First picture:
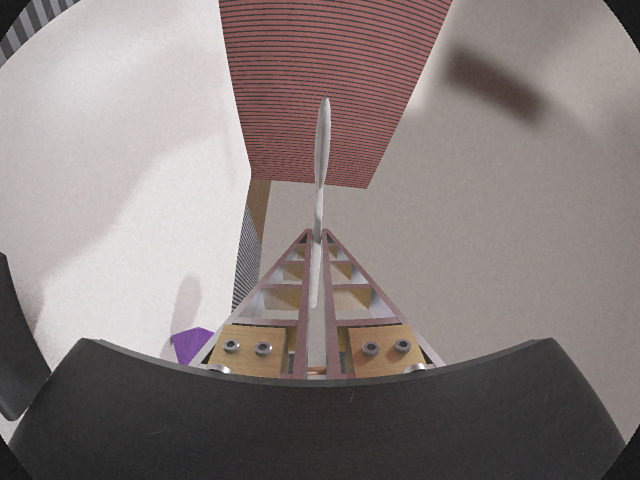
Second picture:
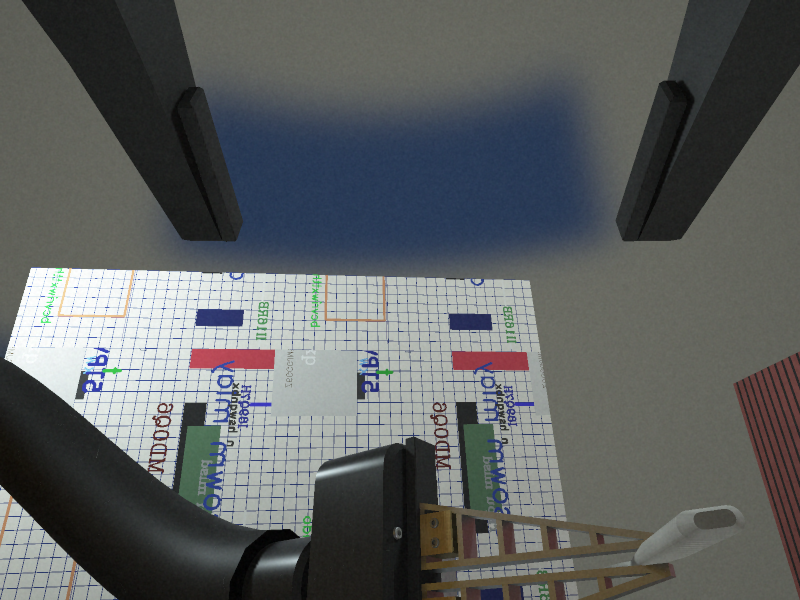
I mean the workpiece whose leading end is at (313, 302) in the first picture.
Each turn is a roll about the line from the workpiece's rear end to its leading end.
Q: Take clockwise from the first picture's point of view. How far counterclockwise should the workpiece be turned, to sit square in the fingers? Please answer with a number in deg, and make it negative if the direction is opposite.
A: 5
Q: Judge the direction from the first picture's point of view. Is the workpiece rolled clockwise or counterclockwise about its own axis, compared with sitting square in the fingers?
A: clockwise
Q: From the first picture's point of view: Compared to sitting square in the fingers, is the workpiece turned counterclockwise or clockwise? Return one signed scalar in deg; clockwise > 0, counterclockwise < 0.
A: 5
